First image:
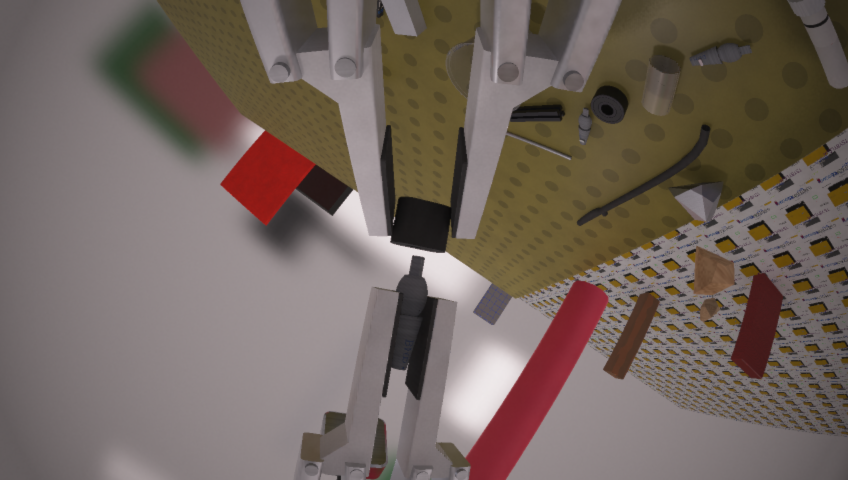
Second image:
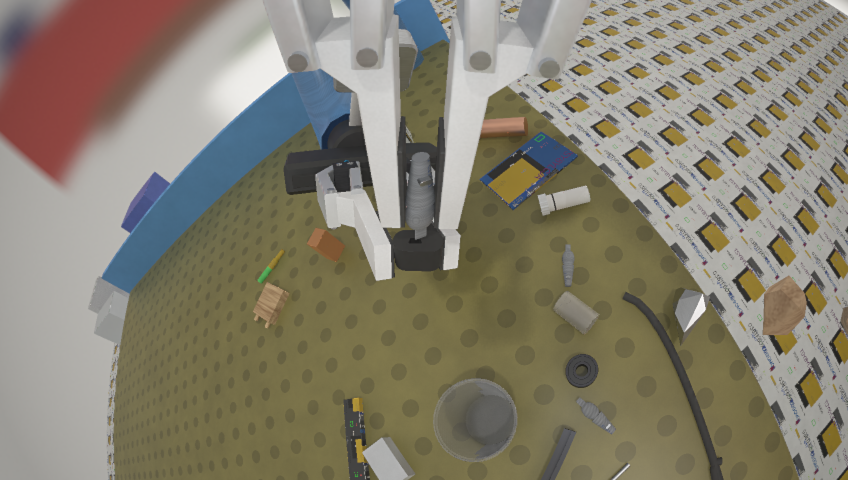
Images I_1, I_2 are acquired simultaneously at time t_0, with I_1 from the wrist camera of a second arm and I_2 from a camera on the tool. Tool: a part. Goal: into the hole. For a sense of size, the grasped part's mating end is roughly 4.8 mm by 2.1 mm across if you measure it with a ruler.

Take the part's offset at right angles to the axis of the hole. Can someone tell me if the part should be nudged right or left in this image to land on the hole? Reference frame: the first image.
It should be nudged left.
